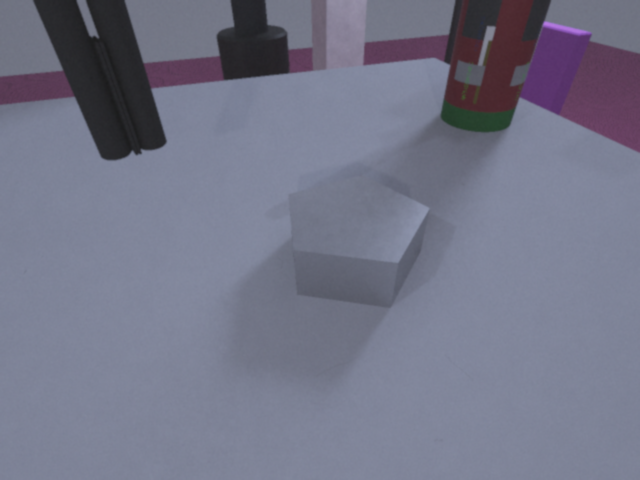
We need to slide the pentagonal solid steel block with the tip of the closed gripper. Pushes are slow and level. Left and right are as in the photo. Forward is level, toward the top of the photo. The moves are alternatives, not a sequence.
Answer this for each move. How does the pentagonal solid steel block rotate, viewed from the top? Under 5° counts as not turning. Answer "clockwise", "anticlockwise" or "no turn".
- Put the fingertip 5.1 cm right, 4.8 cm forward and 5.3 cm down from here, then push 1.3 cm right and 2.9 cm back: anticlockwise
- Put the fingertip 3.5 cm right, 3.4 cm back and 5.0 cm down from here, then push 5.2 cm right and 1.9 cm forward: anticlockwise
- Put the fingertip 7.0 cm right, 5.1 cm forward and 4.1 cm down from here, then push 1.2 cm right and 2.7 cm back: clockwise
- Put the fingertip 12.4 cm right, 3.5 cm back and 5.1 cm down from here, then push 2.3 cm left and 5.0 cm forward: anticlockwise
